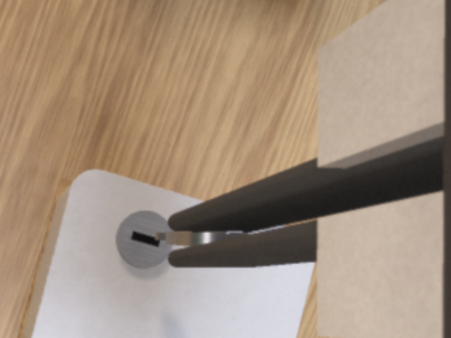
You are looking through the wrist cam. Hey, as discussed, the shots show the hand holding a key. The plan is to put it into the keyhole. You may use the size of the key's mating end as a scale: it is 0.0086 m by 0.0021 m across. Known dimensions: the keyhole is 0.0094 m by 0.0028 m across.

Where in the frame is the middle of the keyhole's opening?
(145, 239)
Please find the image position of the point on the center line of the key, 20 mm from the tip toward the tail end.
(193, 237)
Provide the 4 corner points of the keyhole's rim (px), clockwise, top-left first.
(132, 230), (160, 238), (158, 247), (130, 239)
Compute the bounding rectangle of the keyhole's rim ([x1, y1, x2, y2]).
[130, 230, 160, 247]
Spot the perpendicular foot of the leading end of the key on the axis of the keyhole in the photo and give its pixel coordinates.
(159, 234)
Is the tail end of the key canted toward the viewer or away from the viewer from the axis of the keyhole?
Away
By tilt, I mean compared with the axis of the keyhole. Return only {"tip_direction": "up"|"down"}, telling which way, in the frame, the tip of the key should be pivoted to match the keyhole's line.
{"tip_direction": "down"}
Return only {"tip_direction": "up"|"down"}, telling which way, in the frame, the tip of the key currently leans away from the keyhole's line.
{"tip_direction": "up"}
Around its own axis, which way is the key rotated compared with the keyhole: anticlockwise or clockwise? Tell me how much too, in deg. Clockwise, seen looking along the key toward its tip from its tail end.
15° anticlockwise
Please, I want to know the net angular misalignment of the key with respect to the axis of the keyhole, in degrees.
9
